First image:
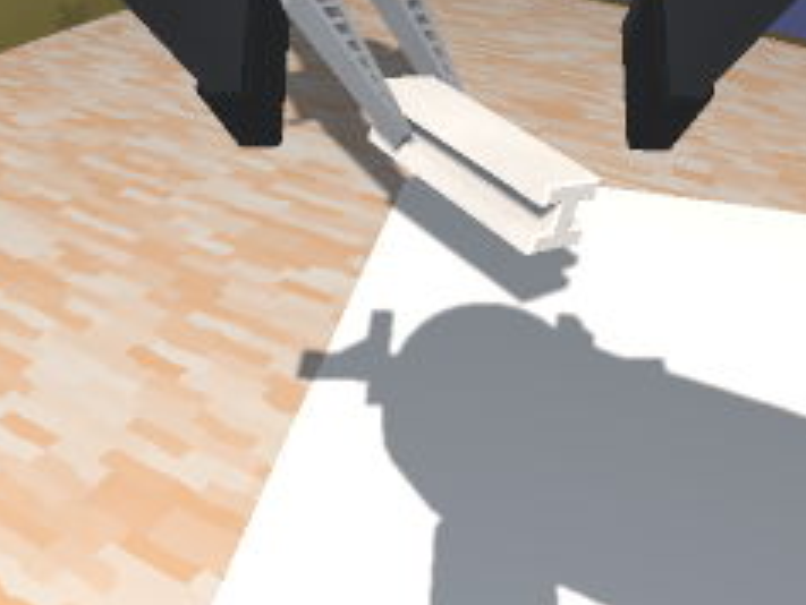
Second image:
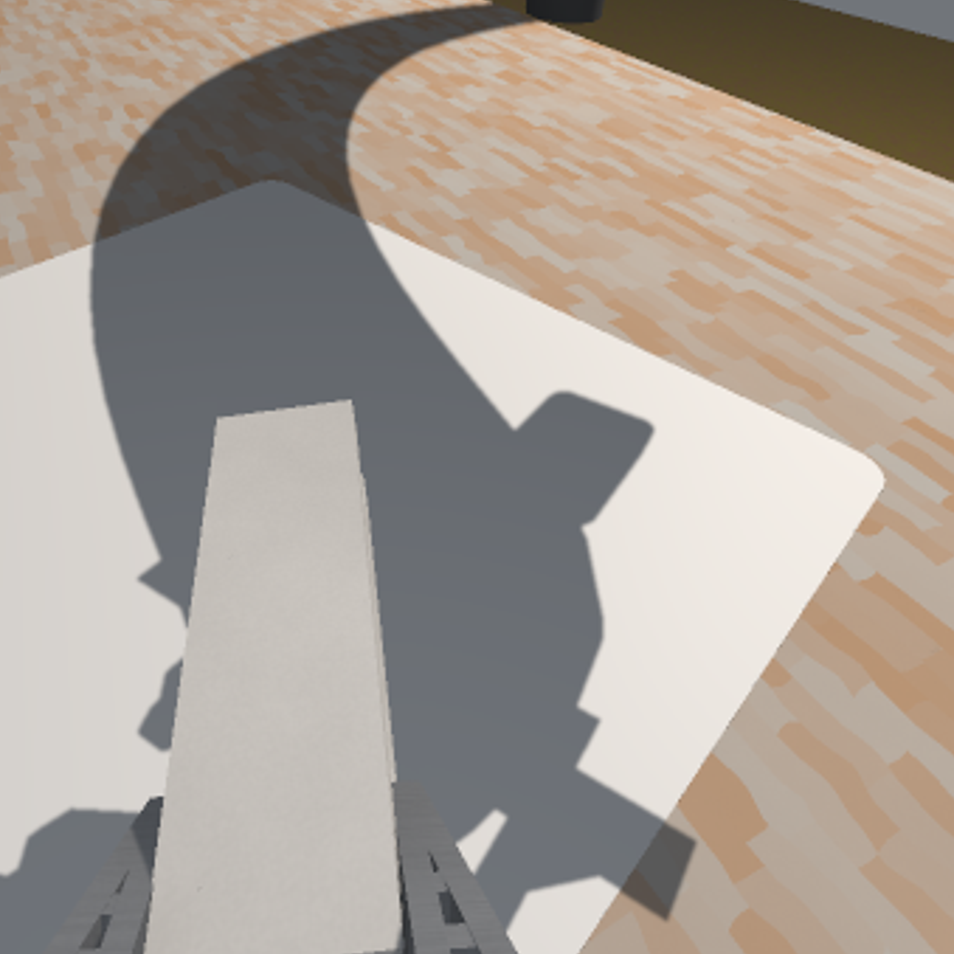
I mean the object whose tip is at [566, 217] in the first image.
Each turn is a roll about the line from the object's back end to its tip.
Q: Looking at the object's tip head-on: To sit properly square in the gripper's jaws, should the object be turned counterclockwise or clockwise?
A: Counterclockwise

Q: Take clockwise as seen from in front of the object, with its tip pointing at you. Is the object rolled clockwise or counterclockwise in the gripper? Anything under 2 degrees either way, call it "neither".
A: Clockwise

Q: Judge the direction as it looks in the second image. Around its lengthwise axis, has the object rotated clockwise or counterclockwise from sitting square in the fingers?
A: Counterclockwise

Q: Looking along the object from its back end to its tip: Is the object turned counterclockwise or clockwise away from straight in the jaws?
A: Counterclockwise
